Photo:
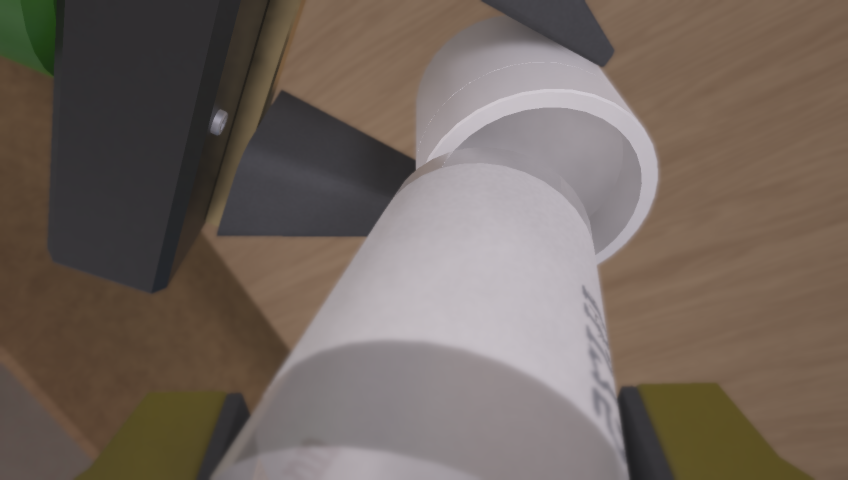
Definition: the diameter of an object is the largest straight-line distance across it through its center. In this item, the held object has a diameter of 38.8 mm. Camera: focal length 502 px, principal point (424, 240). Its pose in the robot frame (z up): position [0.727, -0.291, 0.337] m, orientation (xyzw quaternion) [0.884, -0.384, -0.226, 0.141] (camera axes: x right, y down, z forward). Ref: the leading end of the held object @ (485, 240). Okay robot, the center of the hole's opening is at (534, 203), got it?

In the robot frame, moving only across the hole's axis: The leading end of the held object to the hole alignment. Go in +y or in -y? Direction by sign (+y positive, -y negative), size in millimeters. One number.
-5.0
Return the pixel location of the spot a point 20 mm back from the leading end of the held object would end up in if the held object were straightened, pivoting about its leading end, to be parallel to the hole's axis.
(499, 320)
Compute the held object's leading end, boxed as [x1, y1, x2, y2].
[398, 154, 580, 313]
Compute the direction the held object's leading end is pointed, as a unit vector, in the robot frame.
[-0.01, 0.10, -1.00]
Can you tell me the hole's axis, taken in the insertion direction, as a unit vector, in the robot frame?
[0.00, 0.38, -0.93]
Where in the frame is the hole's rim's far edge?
(548, 274)
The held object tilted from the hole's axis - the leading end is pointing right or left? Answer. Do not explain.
right
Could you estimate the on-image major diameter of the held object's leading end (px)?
182
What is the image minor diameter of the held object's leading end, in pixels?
157
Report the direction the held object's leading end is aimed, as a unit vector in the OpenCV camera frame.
[0.21, -0.48, 0.85]
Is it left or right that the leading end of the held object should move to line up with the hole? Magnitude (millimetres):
10.8 mm right
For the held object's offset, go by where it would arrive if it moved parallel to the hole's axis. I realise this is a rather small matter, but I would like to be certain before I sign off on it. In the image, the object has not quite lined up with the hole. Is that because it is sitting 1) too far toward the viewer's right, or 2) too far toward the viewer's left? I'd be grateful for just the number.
2
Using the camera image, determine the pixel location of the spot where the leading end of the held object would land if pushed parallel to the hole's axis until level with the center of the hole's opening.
(482, 221)
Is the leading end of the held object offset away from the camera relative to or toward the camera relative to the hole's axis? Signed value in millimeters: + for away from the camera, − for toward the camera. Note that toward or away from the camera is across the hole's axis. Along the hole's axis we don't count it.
1.2
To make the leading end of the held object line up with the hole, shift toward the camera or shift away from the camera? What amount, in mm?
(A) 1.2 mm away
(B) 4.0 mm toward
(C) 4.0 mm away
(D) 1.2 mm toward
D
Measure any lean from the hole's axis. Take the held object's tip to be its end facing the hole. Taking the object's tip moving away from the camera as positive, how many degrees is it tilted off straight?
13.8°
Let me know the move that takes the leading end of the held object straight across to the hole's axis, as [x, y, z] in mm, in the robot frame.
[9.4, -5.0, -2.1]
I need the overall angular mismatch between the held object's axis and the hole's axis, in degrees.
16.8
